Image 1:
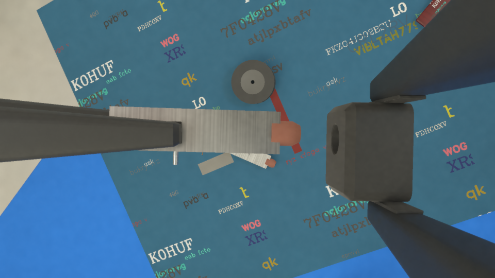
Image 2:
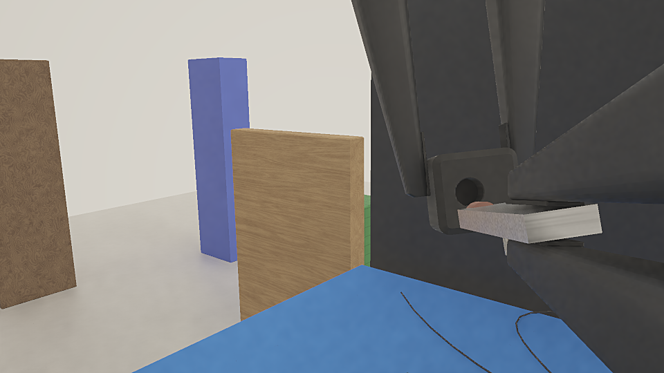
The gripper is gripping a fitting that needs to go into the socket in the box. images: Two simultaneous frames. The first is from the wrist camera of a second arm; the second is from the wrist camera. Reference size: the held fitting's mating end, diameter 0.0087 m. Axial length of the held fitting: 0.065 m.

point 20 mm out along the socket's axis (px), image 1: (274, 138)
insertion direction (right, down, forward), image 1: [1.00, 0.02, 0.02]
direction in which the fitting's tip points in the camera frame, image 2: [0.02, 0.03, 1.00]
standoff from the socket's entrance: 10.6 mm
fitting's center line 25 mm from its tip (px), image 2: (499, 217)
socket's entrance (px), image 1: (334, 139)
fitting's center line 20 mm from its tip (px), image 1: (242, 132)
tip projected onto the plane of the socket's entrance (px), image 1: (329, 134)
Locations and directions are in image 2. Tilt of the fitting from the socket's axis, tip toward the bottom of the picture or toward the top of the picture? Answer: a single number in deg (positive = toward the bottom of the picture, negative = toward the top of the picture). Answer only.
1
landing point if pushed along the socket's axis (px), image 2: (467, 213)
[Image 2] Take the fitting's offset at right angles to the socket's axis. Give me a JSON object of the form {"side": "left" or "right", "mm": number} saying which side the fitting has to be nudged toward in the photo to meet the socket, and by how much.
{"side": "right", "mm": 0.8}
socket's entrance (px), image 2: (469, 192)
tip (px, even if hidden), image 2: (475, 214)
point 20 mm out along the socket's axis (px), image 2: (487, 192)
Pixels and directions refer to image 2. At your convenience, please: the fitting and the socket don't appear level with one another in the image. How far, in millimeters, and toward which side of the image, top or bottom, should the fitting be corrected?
Toward the top, 7.3 mm
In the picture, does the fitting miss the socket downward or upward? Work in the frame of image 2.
It misses downward in the picture.
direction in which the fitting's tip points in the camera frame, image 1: [1.00, 0.03, 0.05]
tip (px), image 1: (299, 133)
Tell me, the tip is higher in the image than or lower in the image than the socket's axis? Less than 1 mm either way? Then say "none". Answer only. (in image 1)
higher
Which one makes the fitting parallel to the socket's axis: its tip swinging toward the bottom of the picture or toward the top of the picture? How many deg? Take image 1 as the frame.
1° up
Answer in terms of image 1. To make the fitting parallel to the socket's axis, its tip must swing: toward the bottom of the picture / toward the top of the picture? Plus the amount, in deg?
1° up
